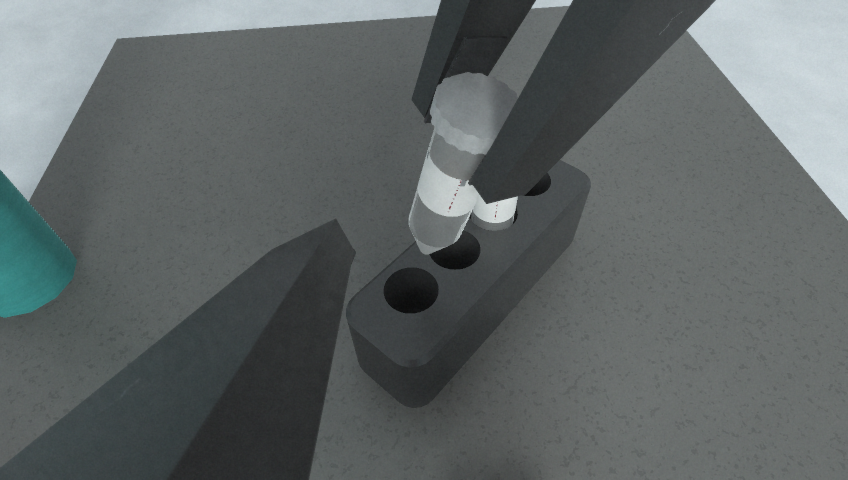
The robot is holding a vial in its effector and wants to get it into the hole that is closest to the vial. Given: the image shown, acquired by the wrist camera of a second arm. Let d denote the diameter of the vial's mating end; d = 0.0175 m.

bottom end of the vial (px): (426, 249)
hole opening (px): (411, 289)
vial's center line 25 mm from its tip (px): (441, 206)
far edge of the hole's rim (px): (410, 267)
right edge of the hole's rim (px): (438, 288)
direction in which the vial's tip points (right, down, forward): [-0.18, 0.52, 0.83]
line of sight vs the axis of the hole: 34 deg
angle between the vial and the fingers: 12 deg
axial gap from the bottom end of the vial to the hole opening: 18.2 mm
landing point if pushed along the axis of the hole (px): (426, 279)

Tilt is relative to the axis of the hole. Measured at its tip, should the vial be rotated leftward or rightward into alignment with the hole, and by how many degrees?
Rightward, 11°

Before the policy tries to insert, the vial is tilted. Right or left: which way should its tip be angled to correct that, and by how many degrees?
Right, 11 degrees

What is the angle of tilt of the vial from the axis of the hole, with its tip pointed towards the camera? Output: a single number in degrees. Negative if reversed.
-8

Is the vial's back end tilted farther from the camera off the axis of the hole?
no

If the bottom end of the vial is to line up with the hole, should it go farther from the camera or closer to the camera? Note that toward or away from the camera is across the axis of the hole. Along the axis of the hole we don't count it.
closer

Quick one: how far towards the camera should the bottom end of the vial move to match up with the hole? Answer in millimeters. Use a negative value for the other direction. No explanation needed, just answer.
4.2
